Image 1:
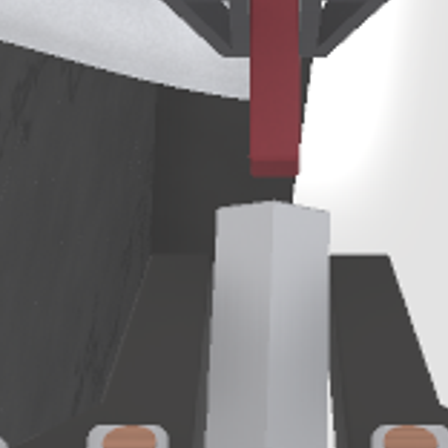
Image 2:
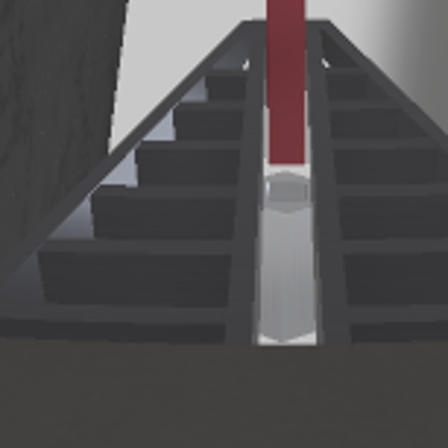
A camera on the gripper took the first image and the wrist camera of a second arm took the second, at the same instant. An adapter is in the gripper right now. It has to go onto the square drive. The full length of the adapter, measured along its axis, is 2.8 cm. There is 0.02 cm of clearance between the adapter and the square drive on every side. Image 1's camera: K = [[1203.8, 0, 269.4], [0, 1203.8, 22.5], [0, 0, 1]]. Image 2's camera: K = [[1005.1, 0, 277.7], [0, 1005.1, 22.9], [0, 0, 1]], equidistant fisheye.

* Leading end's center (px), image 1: (273, 218)
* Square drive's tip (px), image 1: (274, 168)
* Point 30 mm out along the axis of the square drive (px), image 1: (275, 417)
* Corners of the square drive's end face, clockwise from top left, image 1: (252, 160), (297, 160), (296, 176), (252, 176)
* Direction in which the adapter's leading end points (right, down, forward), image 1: [0.03, -0.90, 0.43]
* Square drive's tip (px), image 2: (286, 158)
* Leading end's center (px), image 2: (286, 191)
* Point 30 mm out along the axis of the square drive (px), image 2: (287, 302)
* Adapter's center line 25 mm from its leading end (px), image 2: (282, 306)
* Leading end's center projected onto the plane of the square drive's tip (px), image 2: (285, 158)
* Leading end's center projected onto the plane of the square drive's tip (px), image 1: (273, 168)
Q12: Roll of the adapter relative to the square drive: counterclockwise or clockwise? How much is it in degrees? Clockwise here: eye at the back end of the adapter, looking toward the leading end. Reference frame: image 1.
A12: 0°
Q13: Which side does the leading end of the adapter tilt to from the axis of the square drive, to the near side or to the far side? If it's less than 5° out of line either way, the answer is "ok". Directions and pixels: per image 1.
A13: ok
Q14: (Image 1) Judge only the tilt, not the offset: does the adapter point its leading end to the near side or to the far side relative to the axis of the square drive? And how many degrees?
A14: Near side, 2°
